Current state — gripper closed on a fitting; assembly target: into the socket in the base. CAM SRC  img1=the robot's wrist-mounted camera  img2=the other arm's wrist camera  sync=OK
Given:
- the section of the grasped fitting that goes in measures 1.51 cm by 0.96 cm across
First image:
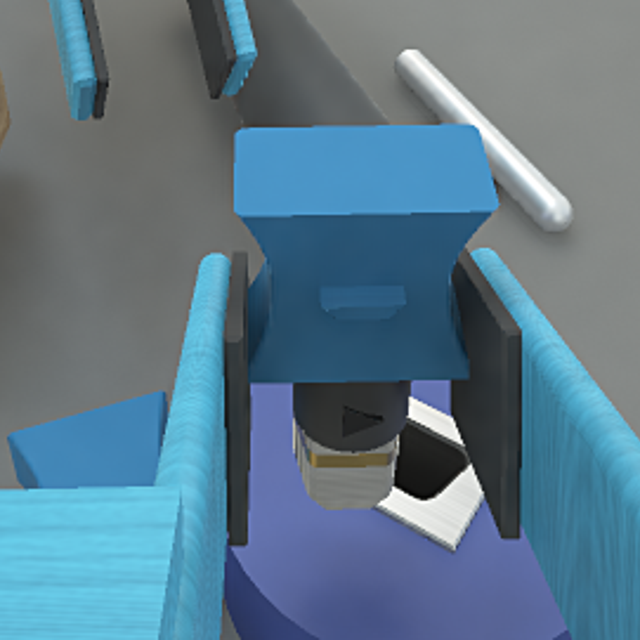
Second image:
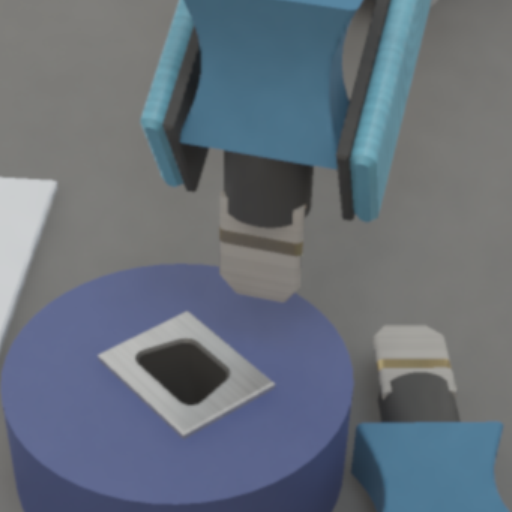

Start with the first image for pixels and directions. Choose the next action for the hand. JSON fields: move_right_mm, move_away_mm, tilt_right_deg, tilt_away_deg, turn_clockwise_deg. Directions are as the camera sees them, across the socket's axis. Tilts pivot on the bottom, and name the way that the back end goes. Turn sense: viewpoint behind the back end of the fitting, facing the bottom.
{"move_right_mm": 8.8, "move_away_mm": 15.1, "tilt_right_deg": 0, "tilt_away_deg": 0, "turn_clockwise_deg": 34}
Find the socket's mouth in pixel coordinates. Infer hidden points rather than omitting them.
(407, 454)
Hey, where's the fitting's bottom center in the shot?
(346, 489)
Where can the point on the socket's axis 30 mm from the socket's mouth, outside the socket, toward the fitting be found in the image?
(420, 327)
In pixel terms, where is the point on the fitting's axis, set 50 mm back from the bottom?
(358, 237)
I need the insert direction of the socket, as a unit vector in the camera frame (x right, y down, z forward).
[0.00, 0.81, 0.58]
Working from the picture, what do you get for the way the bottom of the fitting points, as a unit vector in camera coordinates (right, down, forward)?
[0.00, 0.81, 0.58]
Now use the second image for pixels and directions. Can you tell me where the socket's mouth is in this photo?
(185, 367)
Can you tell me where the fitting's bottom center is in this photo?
(264, 287)
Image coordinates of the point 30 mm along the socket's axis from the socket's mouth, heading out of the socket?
(182, 237)
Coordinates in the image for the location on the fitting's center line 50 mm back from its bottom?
(273, 40)
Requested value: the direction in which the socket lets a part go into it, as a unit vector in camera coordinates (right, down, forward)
[-0.03, 0.75, 0.67]
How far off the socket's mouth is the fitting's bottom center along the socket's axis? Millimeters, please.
11.4 mm
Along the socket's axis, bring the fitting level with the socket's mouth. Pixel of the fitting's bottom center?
(262, 333)
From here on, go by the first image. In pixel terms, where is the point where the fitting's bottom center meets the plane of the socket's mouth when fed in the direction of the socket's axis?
(344, 534)
